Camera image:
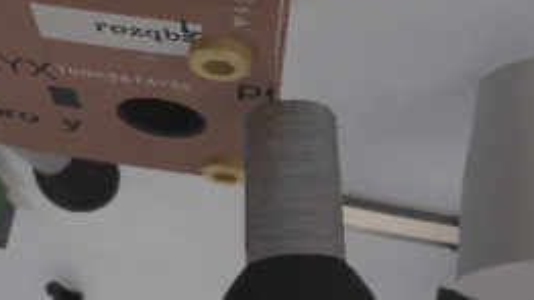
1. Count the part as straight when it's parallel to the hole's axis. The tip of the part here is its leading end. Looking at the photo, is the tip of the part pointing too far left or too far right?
It's pointing too far left.

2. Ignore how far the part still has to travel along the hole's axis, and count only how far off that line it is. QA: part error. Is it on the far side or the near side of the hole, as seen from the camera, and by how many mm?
Near side, 11.7 mm

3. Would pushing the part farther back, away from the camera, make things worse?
No

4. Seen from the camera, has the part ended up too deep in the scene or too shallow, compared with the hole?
Too shallow

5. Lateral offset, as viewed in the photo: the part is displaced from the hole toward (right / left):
Right

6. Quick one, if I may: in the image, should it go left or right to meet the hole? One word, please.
left
